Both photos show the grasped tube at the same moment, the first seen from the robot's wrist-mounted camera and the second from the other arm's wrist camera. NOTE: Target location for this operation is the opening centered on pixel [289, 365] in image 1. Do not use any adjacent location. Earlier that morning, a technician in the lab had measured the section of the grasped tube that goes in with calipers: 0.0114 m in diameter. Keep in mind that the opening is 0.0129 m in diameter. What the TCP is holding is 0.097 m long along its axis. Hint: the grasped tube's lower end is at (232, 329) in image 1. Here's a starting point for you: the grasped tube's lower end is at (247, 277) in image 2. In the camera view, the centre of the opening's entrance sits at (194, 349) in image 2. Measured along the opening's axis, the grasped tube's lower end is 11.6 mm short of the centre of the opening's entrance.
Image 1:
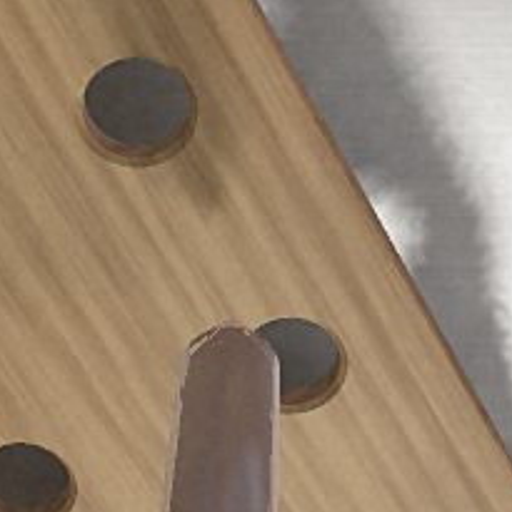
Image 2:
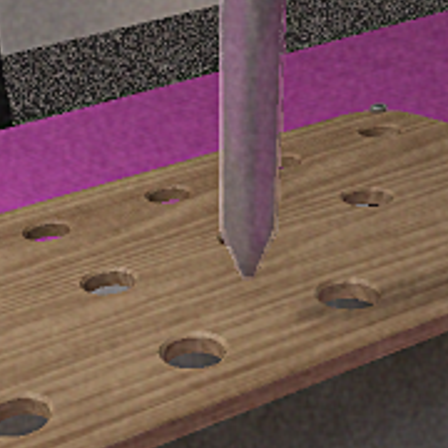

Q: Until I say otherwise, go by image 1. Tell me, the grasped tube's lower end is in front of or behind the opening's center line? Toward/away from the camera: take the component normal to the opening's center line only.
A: In front
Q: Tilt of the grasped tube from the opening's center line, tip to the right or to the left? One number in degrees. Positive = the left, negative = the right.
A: -2
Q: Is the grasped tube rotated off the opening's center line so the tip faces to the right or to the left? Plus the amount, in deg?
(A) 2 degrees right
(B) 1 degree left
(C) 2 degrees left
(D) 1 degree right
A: A
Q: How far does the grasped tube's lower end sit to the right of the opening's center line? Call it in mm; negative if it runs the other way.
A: -6.8
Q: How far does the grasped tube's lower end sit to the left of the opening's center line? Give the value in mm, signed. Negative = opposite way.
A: 6.8
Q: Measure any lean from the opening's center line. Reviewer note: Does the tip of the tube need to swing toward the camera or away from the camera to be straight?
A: The tip needs to swing 2° toward the camera.
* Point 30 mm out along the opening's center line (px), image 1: (300, 504)
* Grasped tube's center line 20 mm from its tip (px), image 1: (226, 416)
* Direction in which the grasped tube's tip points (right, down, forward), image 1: [0.06, -0.40, 0.91]
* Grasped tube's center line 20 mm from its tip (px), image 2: (249, 182)
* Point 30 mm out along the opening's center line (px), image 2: (186, 212)
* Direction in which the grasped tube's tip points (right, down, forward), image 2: [0.09, 0.86, 0.51]
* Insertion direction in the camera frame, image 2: [0.13, 0.83, 0.54]
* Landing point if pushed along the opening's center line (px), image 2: (248, 326)
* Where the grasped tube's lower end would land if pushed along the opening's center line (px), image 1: (231, 282)
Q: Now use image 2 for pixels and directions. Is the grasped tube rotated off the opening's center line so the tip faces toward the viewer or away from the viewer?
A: Toward
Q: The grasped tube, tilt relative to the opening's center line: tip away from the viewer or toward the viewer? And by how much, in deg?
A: 3 degrees toward
